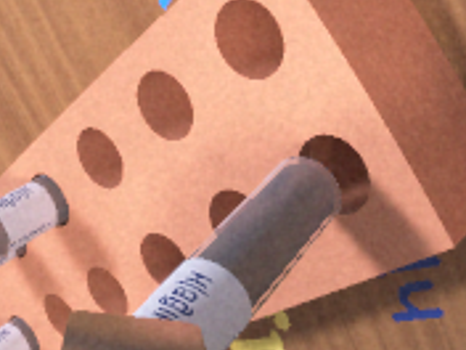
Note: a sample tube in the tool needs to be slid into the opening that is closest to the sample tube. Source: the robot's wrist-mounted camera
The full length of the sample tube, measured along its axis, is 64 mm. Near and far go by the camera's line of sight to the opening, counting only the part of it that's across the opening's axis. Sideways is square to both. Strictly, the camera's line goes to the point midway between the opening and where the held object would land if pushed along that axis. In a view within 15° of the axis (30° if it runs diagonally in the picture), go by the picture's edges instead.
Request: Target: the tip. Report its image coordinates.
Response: (310, 187)
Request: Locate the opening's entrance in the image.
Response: (333, 175)
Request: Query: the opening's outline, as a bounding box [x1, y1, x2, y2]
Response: [297, 134, 370, 214]
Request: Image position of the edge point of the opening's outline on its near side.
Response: (360, 155)
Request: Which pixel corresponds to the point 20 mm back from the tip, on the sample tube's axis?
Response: (252, 251)
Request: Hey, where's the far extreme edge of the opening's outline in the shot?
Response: (307, 193)
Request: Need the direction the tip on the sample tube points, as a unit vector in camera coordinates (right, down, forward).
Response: [0.60, -0.61, 0.52]
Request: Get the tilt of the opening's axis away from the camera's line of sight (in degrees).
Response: 40
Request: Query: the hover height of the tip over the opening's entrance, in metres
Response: 0.006
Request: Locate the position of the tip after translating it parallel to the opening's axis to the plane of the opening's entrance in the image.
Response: (328, 173)
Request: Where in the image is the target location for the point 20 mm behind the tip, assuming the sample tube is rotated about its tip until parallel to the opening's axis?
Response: (240, 235)
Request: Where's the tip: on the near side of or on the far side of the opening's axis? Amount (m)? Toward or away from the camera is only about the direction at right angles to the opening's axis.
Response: 0.001 m to the far side
